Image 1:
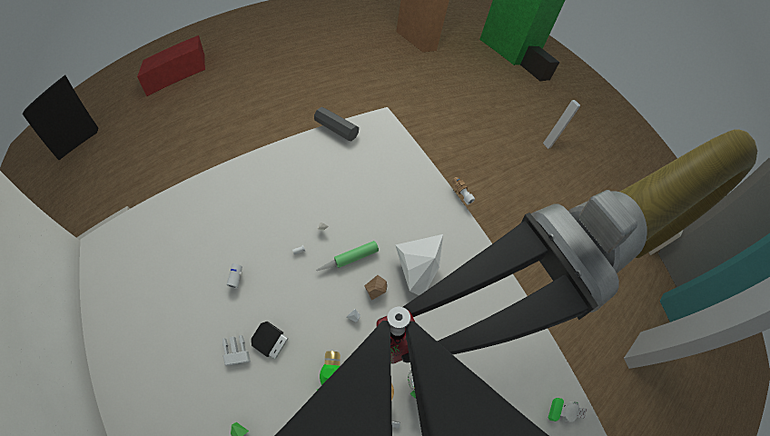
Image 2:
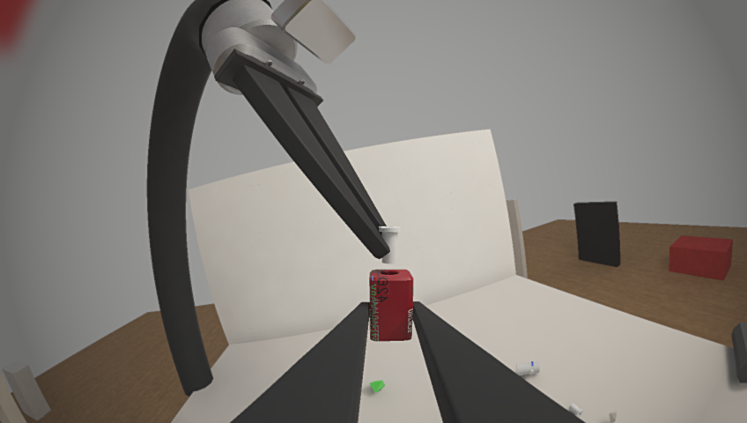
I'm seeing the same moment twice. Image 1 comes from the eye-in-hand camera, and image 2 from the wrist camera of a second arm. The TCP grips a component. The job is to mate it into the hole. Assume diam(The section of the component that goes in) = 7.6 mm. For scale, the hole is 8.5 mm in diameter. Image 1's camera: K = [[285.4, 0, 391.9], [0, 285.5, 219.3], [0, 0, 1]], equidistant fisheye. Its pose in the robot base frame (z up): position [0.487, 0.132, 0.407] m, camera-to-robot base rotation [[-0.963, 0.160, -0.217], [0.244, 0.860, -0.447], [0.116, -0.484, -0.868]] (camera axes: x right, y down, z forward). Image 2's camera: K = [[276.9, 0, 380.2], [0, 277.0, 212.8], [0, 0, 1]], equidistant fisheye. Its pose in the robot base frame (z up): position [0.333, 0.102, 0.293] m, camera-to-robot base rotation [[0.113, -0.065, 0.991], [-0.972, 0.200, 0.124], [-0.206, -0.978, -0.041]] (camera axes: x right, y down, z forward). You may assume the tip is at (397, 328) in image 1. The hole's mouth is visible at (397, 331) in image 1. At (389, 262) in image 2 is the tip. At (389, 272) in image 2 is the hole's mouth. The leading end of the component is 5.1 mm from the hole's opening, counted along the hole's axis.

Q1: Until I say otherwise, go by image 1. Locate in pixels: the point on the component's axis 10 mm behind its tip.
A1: (398, 322)
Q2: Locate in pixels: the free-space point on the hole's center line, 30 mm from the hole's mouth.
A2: (399, 310)
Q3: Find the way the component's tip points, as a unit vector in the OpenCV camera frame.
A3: [-0.02, 0.64, 0.77]
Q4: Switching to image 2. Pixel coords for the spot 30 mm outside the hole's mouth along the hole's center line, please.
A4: (389, 210)
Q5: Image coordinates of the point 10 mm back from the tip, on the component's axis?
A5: (389, 241)
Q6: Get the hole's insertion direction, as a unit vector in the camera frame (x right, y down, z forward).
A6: [0.00, 1.00, 0.02]
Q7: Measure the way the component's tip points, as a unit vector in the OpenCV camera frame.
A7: [0.00, 1.00, 0.02]
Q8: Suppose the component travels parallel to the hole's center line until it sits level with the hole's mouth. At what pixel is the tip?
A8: (389, 272)
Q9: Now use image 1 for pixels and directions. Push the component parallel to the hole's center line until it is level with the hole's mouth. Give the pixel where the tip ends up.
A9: (397, 331)
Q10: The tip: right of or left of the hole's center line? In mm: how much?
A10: 0.0 mm
